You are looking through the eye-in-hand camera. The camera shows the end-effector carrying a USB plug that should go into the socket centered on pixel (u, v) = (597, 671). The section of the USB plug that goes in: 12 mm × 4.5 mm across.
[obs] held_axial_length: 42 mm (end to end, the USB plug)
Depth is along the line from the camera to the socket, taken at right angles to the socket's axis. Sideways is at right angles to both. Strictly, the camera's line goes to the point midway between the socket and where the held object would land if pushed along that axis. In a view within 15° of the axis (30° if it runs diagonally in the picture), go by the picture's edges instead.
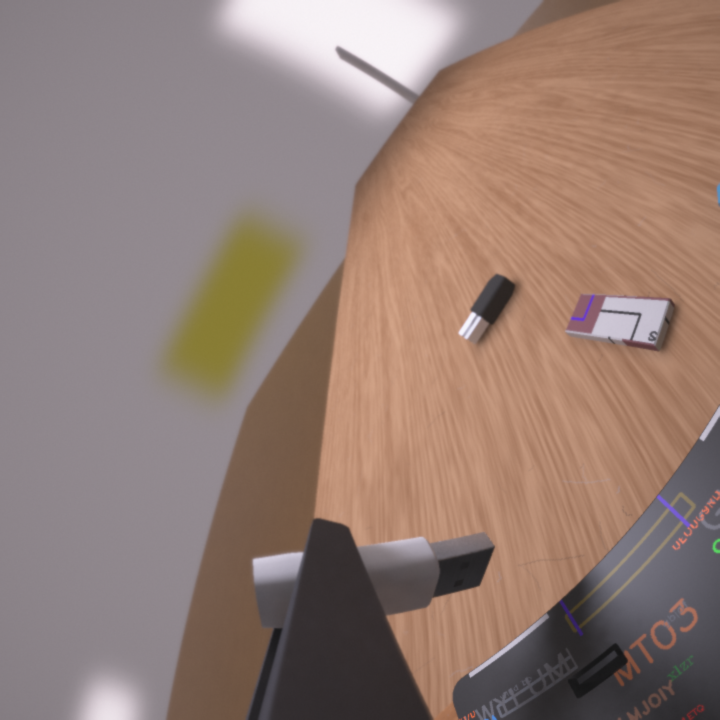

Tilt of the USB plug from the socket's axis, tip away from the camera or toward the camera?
toward

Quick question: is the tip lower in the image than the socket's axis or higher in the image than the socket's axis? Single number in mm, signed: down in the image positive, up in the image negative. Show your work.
Tip at (483, 559), socket at (597, 671)
Gap along the axis ≈ 18.3 mm
Pushed straight in, it lands at (536, 572)
Its miss has a component of 98.4 px up in the image
Scale that way ≈ 4.72 px/mm
Offset = 98.4 / 4.72 = 20.8 mm
Answer: -20.8

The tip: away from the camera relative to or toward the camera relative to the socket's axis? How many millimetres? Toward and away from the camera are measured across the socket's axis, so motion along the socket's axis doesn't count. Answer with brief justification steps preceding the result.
Tip at (483, 559), socket at (597, 671)
Gap along the axis ≈ 18.3 mm
Pushed straight in, it lands at (536, 572)
Its miss has a component of 76.1 px away from the camera
Scale that way ≈ 4.04 px/mm
Offset = 76.1 / 4.04 = 18.8 mm
Answer: away, 18.8 mm

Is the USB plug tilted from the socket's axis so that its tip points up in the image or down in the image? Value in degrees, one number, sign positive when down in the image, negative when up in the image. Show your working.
Tip at (483, 559)
30 mm back along its center line: (328, 588)
If it were straight, that would be at (351, 520)
The difference has a component of 67.3 px down in the image
At about 5.87 px/mm, that's 67.3 / 5.87 = 11.5 mm
Its rear end leans asin(11.5 / 30) = 23° that way, so its tip points up in the image
Answer: -23

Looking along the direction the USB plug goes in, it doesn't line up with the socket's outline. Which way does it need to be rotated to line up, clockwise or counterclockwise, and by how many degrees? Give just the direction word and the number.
clockwise 2

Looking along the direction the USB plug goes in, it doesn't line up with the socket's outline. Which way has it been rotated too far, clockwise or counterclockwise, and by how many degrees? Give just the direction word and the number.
counterclockwise 2

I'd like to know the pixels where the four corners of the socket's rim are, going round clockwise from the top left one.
(566, 680), (616, 641), (629, 661), (577, 699)

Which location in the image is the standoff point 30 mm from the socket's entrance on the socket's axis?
(496, 685)

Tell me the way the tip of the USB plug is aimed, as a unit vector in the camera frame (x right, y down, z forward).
[0.97, -0.02, 0.24]

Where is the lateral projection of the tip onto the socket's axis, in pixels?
(544, 680)

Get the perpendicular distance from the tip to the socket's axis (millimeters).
28.1 mm
